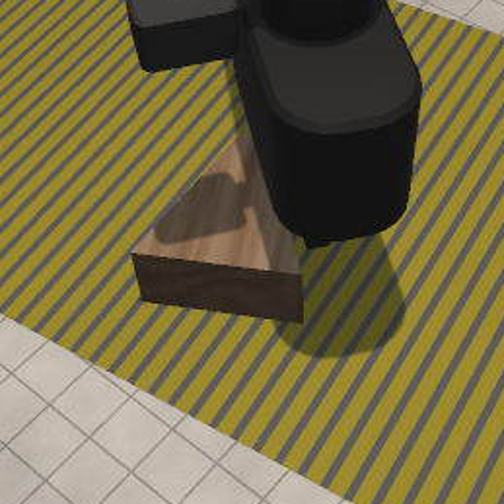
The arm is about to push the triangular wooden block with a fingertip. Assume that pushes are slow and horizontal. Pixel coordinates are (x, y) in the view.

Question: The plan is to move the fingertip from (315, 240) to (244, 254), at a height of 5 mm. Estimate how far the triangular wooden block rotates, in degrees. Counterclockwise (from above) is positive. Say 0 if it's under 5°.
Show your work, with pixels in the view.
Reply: In the view, it goes mostly left.
The center of mass is at (232, 236). Projected to the push's height, it's at (234, 255).
The push's line passes through the center of mass.
Pushing left, through the center of mass, slides it with almost no turn.
Answer: 0
